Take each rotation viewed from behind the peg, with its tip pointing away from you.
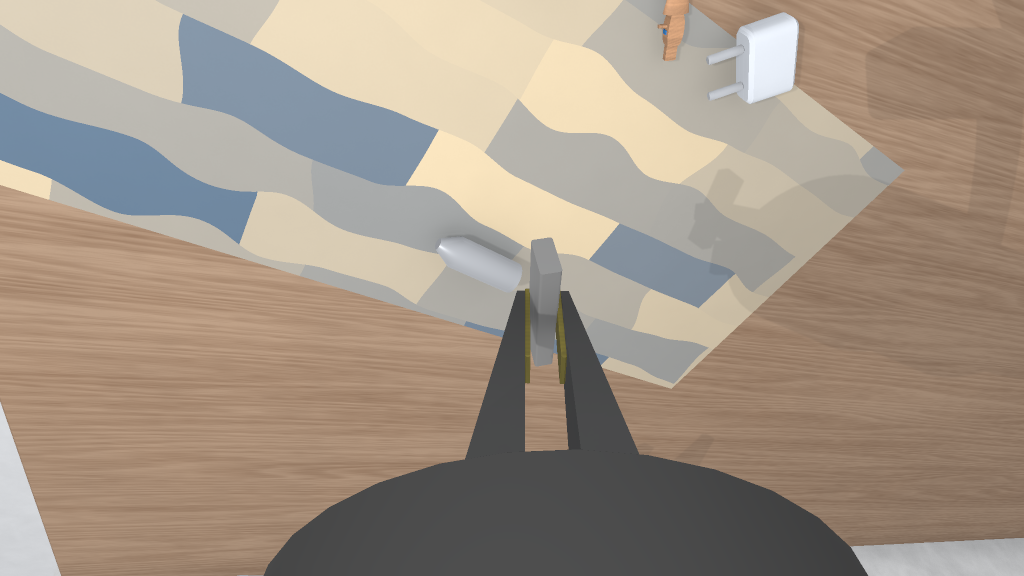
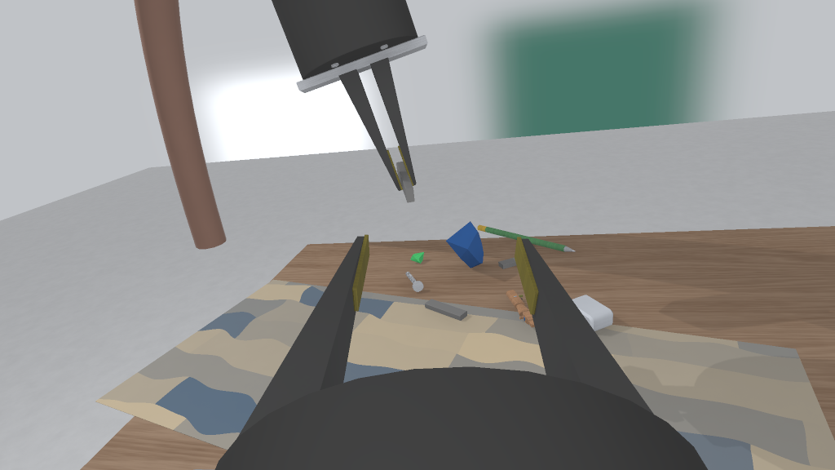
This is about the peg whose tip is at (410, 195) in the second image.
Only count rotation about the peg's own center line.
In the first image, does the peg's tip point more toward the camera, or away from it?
away
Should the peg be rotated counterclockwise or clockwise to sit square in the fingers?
clockwise
